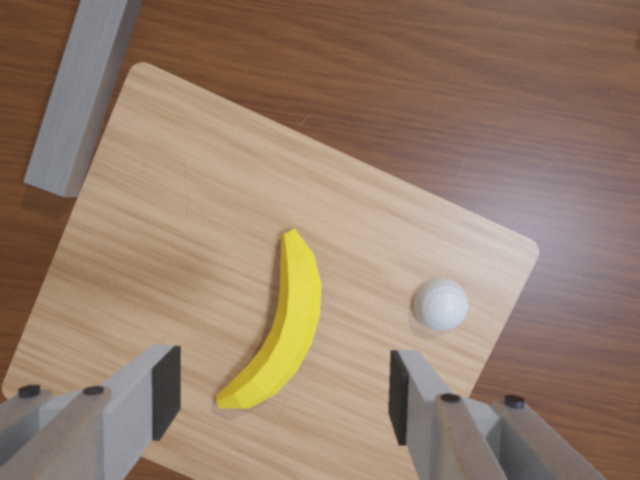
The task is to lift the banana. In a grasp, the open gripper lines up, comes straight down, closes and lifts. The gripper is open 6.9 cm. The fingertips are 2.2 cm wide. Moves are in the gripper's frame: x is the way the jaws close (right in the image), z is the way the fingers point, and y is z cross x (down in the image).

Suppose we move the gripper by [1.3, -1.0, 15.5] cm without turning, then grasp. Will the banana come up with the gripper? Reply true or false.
true
